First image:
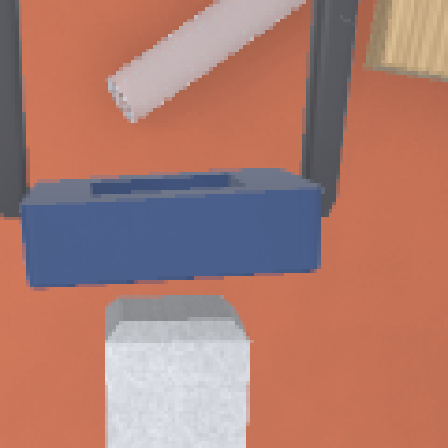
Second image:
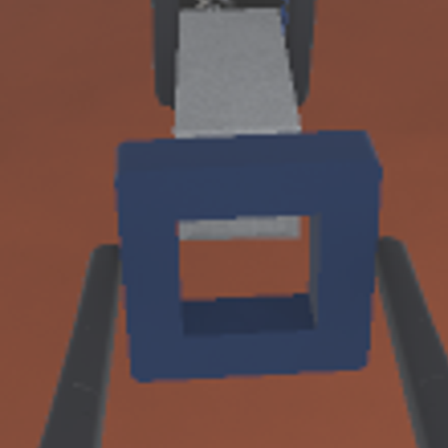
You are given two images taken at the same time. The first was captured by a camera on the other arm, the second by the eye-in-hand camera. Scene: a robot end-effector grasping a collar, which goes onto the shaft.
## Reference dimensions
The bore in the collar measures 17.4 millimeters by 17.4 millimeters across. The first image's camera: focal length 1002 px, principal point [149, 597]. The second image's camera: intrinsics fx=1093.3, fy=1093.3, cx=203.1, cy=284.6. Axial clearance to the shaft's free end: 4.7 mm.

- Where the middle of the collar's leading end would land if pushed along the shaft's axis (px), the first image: [166, 298]
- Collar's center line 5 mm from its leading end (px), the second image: [247, 263]
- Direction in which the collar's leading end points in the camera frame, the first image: [0.05, 0.89, 0.45]
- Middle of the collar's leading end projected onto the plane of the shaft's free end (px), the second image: [242, 225]
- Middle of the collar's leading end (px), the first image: [166, 258]
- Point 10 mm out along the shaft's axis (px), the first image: [174, 218]
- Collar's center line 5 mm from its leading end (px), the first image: [164, 214]
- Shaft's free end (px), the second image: [238, 192]
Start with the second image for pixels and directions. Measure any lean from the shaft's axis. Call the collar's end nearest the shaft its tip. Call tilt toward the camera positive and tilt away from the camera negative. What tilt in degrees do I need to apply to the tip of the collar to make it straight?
-2°
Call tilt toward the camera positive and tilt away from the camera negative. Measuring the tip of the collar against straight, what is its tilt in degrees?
+2°
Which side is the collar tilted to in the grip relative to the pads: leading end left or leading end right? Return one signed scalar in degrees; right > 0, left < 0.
-3
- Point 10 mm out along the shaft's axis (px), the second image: [240, 229]
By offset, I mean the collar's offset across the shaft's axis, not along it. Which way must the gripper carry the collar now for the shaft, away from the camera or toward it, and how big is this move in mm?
Toward the camera, 5 mm.
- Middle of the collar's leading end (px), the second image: [244, 242]
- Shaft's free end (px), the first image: [173, 307]
